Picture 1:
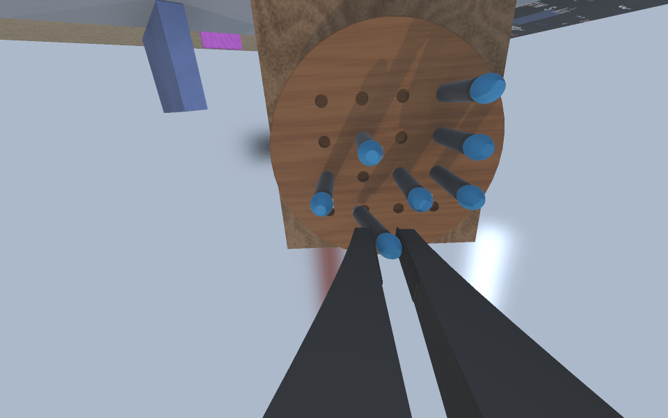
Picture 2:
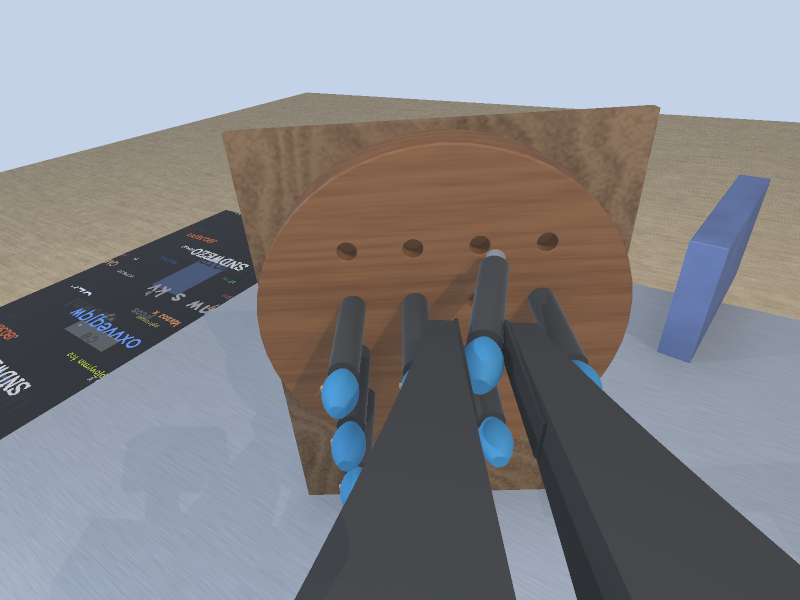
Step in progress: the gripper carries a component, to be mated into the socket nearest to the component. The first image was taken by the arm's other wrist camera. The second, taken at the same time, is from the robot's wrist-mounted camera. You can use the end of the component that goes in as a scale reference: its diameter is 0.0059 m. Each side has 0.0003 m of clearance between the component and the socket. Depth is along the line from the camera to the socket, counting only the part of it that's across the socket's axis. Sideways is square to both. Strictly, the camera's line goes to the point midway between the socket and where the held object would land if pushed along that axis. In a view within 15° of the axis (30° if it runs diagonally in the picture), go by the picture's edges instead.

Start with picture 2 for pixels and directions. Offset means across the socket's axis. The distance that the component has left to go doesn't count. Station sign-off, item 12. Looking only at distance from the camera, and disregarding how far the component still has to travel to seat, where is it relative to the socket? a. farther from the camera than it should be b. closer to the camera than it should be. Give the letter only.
a
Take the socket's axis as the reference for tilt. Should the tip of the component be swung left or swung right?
It should be swung left.
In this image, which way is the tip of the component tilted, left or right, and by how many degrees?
Right, 13.3 degrees
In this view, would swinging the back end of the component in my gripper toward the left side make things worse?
Yes
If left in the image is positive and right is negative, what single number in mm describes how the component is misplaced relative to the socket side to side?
-3 mm
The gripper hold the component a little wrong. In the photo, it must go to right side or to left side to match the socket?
Left side
